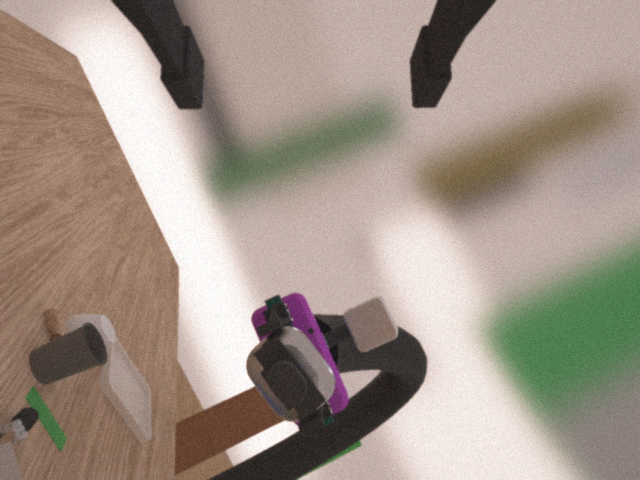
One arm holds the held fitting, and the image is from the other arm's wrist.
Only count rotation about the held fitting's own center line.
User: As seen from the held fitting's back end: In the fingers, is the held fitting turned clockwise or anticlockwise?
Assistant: clockwise

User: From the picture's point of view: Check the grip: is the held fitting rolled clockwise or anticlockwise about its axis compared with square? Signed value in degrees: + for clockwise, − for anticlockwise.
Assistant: -14

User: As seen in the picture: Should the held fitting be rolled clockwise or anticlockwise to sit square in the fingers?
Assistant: clockwise
